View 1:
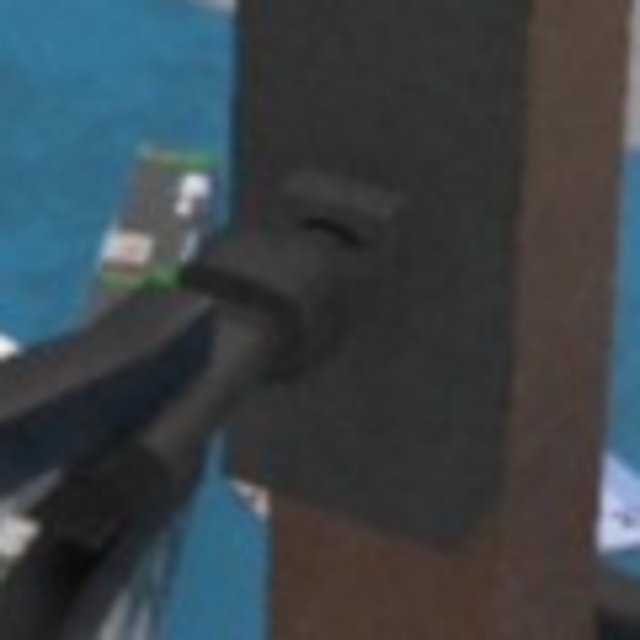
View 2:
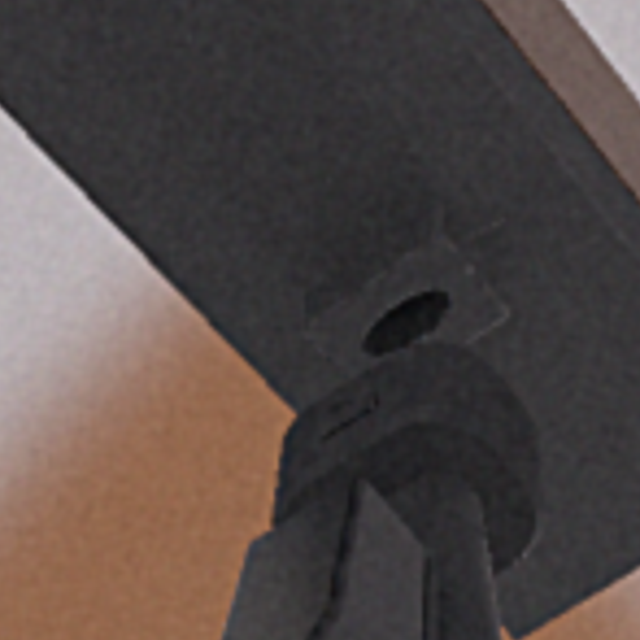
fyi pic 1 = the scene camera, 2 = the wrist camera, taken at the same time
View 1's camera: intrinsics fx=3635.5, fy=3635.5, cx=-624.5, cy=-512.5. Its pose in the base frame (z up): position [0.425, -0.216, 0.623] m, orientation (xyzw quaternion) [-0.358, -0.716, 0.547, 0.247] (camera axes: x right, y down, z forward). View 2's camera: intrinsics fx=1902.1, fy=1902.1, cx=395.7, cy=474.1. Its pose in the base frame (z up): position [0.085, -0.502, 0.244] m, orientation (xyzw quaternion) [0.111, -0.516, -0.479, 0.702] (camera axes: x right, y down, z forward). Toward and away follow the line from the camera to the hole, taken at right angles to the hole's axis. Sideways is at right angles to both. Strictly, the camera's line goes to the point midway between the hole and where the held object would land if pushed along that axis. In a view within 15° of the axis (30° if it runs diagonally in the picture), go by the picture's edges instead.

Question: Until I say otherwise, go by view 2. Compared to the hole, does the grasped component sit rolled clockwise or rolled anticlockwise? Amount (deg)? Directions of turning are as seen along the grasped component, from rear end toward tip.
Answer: 3° clockwise
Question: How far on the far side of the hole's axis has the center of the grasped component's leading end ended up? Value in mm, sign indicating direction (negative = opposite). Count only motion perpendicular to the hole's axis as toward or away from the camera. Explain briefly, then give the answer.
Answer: View 2: tip at (412, 359), hole at (406, 323)
View 1: tip at (326, 236), hole at (332, 235)
Let g be the gap along the axis, d the offset away from view 2's camera, and s the offset to the right in view 2
s ≈ 0.6 mm
In view 2 it looks 3.9 mm out along the axis: 0.49 g + 0.87 d = 3.9
In view 1 it looks 0.8 mm out along the axis: 0.58 g - 0.81 d + 0.01 s = 0.8
Solving: g = 4.3 mm, d = 2.1 mm
Answer: 2.1
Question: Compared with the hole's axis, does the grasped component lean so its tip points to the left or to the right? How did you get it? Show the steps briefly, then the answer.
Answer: Tip at (412, 359)
30 mm back along its center line: (408, 510)
If it were straight, that would be at (417, 519)
The difference has a component of 8.5 px to the left
At about 10.52 px/mm, that's 8.5 / 10.52 = 0.8 mm
Its rear end leans asin(0.8 / 30) = 2° that way, so its tip points to the right
Answer: right
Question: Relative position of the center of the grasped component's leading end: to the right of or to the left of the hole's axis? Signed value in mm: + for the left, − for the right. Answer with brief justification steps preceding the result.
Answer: Tip at (412, 359), hole at (406, 323)
Gap along the axis ≈ 4.3 mm
Pushed straight in, it lands at (411, 339)
Its miss has a component of 5.1 px to the right
Scale that way ≈ 9.1 px/mm
Offset = 5.1 / 9.1 = 0.6 mm
Answer: -0.6
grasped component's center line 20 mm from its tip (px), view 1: (273, 290)
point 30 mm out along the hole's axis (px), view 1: (253, 309)
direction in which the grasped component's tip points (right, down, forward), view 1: [0.62, -0.29, 0.73]
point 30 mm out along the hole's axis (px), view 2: (410, 476)
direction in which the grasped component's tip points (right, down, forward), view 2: [0.02, -0.53, 0.85]
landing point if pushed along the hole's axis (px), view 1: (337, 226)
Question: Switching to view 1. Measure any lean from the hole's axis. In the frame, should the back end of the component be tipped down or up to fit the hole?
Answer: up
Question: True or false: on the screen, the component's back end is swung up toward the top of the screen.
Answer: False
